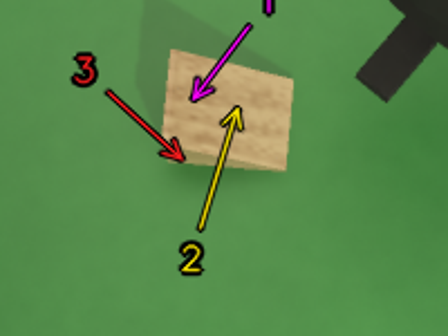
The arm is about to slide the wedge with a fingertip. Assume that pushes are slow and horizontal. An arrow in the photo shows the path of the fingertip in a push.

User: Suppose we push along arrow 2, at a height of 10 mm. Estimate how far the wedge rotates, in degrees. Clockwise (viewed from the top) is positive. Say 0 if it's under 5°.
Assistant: -47
